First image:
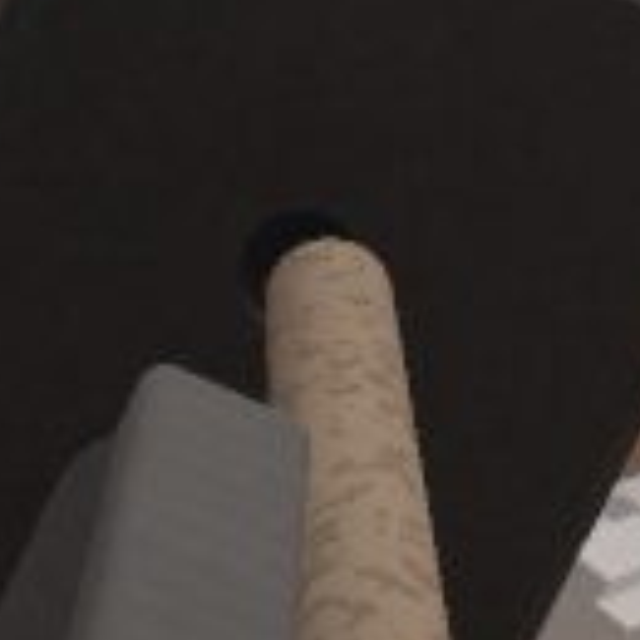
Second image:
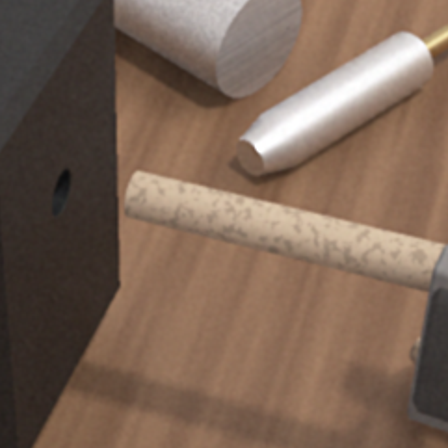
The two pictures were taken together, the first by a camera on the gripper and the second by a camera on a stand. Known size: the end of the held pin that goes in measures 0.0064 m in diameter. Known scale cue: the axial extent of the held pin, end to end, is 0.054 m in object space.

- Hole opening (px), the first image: (300, 271)
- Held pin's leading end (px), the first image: (328, 299)
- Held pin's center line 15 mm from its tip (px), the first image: (343, 441)
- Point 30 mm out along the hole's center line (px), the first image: (321, 560)
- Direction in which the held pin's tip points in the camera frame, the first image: [-0.07, -0.16, 0.98]
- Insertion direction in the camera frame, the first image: [-0.07, -0.16, 0.98]
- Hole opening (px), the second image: (61, 193)
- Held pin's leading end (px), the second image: (132, 194)
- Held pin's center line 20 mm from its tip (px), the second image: (276, 229)
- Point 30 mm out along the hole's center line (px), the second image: (272, 245)
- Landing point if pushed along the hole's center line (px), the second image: (60, 176)
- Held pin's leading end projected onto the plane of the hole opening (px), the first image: (320, 219)
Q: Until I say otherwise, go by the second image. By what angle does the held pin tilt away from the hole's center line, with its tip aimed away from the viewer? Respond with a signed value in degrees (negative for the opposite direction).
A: 0.0
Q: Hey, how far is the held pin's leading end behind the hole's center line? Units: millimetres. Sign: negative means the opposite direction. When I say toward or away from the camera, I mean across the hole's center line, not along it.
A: -2.4
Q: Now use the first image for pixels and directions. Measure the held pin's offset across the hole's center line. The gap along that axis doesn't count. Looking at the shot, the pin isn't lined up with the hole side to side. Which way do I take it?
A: Left
